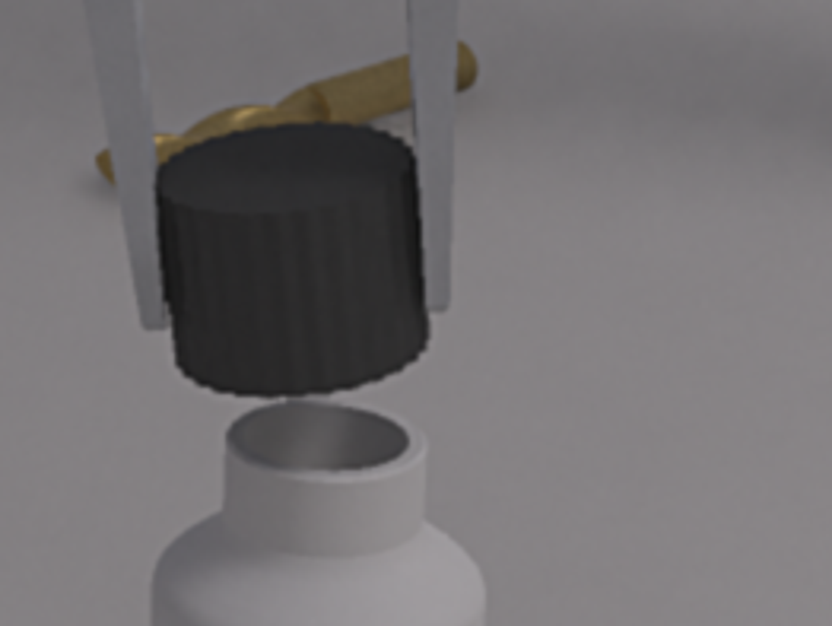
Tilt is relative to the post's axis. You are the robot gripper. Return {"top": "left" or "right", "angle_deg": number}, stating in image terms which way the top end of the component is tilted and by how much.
{"top": "left", "angle_deg": 8}

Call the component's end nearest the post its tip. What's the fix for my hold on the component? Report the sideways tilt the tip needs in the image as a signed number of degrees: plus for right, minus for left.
-8°

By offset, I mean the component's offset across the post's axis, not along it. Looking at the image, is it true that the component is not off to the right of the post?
Yes

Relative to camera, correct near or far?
Far

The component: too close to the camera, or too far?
Too close
